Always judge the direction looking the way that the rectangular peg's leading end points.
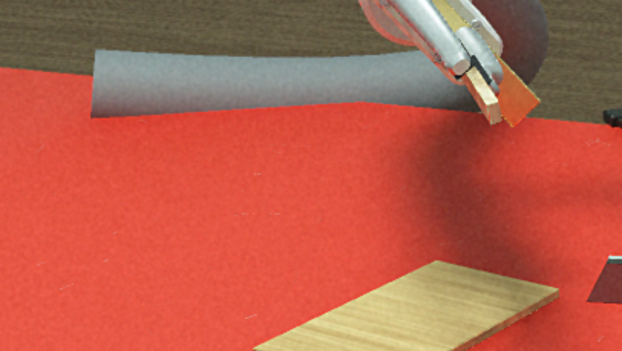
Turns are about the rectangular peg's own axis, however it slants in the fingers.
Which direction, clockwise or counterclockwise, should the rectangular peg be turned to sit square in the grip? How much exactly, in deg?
29° clockwise
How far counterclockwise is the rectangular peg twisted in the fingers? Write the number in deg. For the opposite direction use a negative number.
29
